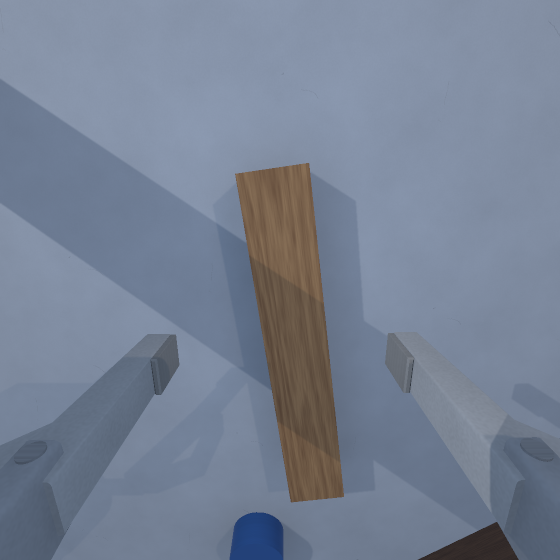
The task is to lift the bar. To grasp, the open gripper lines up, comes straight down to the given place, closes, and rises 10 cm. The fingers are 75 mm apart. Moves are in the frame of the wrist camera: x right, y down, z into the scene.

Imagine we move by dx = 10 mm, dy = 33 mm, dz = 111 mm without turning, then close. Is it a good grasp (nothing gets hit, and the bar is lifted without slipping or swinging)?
Yes

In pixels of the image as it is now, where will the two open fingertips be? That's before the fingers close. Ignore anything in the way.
(243, 358) and (344, 357)

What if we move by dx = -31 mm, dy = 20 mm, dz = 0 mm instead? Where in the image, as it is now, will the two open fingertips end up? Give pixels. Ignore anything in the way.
(91, 404) and (298, 402)
